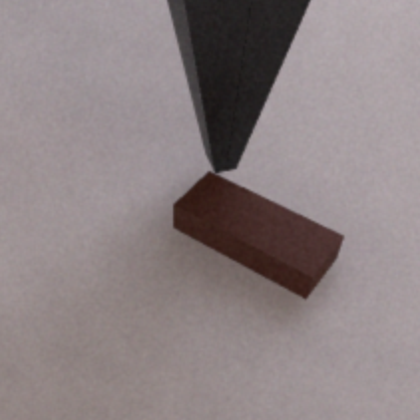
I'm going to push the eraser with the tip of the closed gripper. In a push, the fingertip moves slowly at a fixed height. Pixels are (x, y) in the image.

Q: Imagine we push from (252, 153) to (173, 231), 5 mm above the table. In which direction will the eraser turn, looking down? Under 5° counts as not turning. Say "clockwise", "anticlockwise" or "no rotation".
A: anticlockwise
